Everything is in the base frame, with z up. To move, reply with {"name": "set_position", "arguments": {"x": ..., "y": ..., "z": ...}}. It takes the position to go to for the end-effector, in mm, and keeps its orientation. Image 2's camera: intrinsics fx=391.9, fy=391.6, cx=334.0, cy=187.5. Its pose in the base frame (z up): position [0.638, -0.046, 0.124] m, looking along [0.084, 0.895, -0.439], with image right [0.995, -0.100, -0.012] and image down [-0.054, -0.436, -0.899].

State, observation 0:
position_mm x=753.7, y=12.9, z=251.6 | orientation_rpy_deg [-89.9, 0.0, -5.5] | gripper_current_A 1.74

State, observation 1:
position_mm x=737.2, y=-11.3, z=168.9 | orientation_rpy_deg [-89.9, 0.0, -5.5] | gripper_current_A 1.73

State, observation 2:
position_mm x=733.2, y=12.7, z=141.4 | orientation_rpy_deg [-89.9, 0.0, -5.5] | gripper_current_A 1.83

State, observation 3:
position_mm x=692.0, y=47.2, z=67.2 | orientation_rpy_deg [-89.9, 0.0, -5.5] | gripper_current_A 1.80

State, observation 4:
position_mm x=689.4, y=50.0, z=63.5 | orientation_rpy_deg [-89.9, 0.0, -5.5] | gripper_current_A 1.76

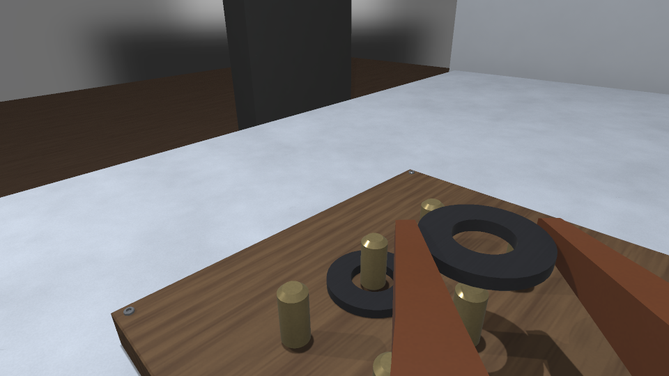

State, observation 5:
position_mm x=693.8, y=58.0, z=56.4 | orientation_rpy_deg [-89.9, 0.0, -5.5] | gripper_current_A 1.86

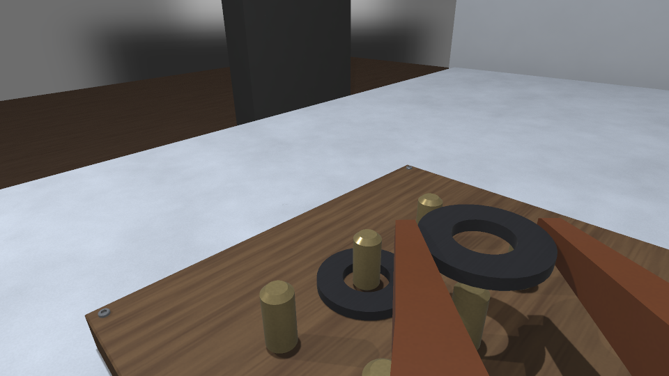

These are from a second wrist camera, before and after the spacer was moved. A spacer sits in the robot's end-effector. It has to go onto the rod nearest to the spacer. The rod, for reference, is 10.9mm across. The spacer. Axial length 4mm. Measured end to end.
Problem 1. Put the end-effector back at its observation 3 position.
{"name": "set_position", "arguments": {"x": 692.0, "y": 47.2, "z": 67.2}}

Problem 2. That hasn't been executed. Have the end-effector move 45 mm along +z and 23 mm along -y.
{"name": "set_position", "arguments": {"x": 693.8, "y": 35.0, "z": 101.4}}
